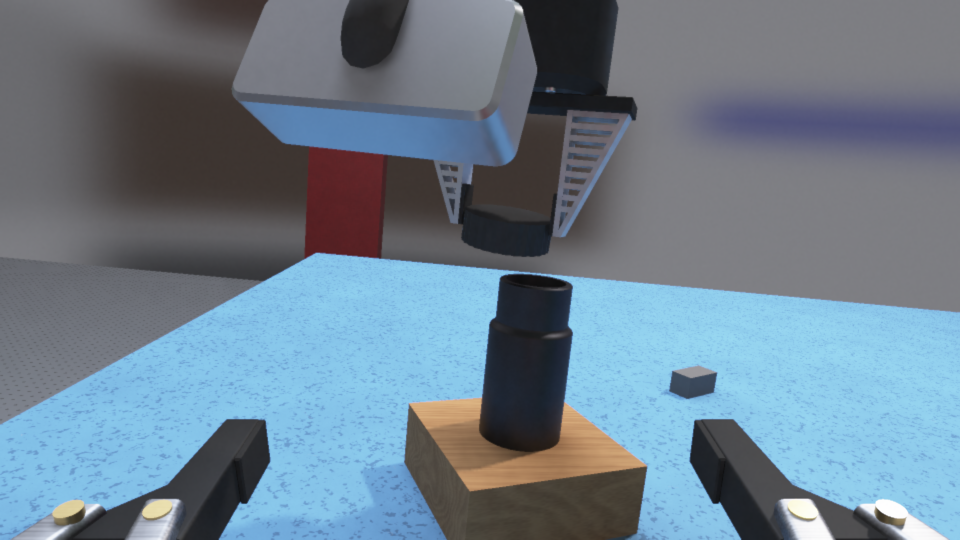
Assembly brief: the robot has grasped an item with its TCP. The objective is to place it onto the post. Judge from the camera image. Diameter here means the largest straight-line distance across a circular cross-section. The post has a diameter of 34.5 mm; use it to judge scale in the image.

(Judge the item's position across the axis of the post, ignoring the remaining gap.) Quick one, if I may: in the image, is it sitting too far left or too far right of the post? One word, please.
left
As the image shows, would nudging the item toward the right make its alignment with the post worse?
No
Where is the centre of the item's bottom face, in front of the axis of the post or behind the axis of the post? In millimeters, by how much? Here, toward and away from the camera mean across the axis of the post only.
Unclear from this view: probably between 10.0 mm in front and 1.0 mm behind. I'd look again from closer, or from another side.
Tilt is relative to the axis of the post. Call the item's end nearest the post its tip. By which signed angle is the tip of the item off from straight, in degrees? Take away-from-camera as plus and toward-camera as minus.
+6°
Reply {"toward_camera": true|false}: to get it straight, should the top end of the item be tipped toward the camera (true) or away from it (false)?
{"toward_camera": false}
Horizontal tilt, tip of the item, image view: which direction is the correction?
Right
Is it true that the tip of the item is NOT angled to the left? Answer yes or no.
no
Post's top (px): (536, 280)
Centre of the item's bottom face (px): (504, 244)
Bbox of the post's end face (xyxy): [501, 273, 571, 288]
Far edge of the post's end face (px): (535, 274)
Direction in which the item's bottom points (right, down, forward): [-0.14, 0.95, 0.28]
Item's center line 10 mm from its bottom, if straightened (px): (507, 222)
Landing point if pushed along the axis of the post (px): (501, 278)
